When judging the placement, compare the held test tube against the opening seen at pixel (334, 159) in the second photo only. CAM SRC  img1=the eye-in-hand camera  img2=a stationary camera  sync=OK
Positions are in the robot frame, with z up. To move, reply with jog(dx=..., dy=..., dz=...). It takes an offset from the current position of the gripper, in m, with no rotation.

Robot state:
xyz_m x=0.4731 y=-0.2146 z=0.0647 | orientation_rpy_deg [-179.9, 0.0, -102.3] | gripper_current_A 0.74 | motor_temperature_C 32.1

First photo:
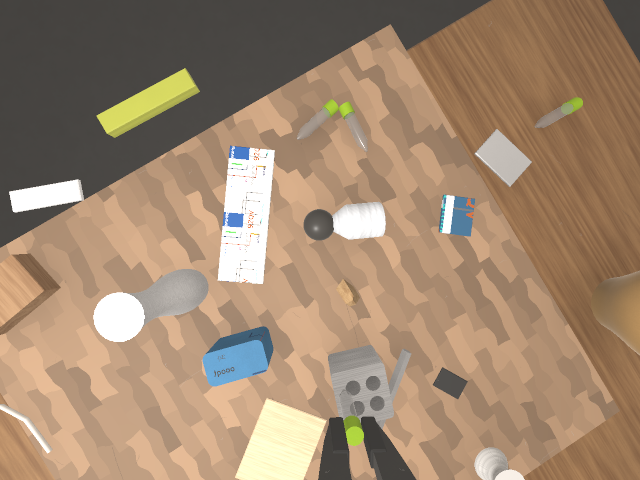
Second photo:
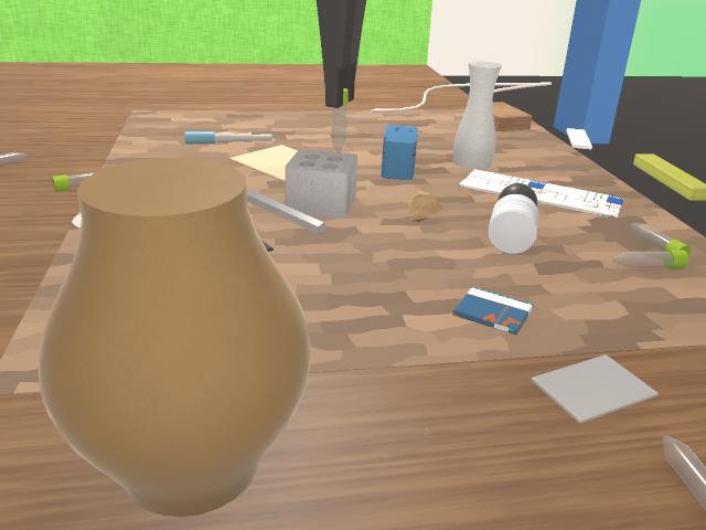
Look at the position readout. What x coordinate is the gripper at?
0.4731
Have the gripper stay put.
jog(dx=0.0000, dy=0.0000, dz=0.0000)
